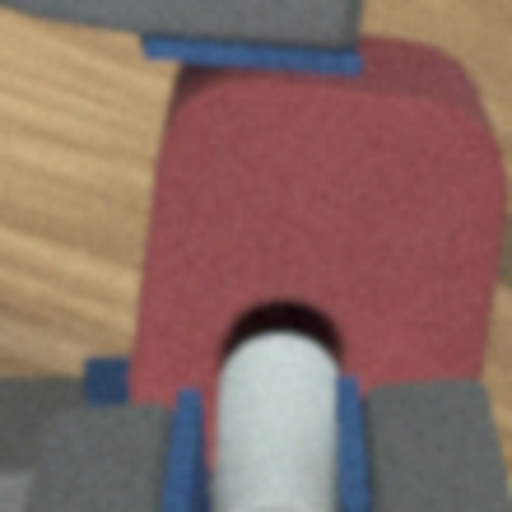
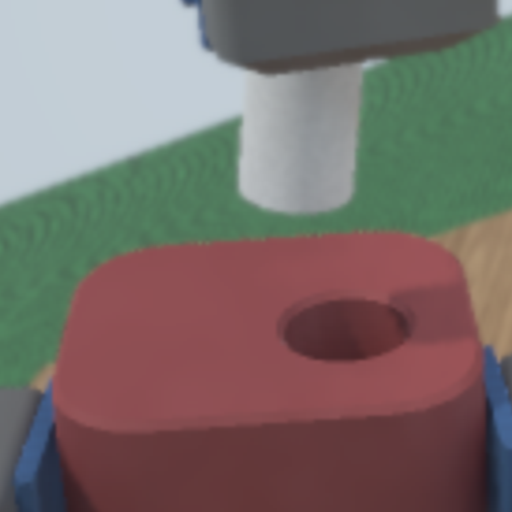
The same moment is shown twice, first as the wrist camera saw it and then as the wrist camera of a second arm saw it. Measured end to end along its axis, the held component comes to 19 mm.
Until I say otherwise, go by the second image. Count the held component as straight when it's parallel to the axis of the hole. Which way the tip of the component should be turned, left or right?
It should be turned to the right.

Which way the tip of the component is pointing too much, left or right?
It points too much to the left.

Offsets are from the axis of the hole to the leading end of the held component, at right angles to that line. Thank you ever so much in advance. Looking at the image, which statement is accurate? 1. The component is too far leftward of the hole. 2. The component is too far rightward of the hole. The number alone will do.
1

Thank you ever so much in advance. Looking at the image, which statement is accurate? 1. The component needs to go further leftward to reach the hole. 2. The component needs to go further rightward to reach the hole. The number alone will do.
2

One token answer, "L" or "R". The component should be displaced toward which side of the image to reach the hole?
R
